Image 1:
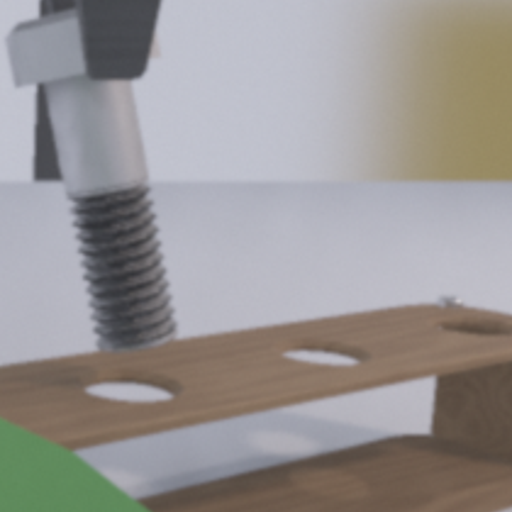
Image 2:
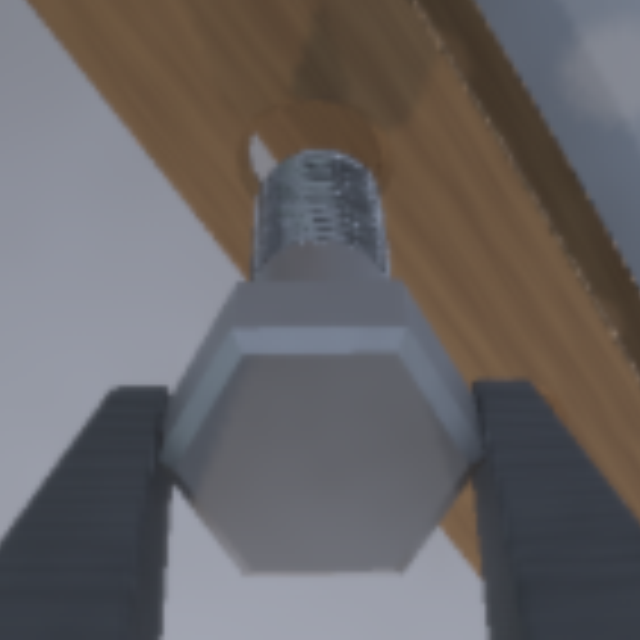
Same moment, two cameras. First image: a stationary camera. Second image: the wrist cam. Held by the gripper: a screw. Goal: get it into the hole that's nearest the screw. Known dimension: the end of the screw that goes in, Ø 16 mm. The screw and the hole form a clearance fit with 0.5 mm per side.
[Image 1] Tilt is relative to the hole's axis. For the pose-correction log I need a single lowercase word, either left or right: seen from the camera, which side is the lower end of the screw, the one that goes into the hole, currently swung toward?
right
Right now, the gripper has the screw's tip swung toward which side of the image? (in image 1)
Right
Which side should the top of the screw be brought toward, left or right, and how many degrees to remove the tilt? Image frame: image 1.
Right, 14°
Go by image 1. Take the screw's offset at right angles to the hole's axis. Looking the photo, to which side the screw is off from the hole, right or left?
Right
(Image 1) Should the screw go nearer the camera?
Yes
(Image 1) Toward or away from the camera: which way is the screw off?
Away from the camera
